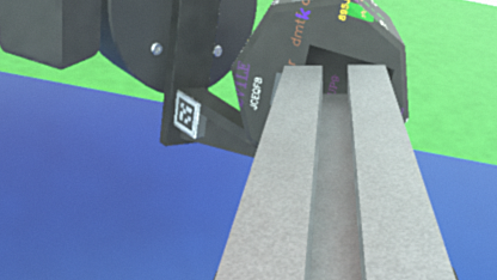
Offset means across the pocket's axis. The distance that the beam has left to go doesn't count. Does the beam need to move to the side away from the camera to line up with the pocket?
Yes

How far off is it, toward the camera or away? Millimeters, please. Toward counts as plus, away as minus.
+3.1 mm

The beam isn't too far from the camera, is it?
No, it isn't.

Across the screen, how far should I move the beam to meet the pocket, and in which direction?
2.0 mm to the right

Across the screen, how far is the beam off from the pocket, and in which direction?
2.0 mm to the left

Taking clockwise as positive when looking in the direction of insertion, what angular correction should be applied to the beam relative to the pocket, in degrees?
16°
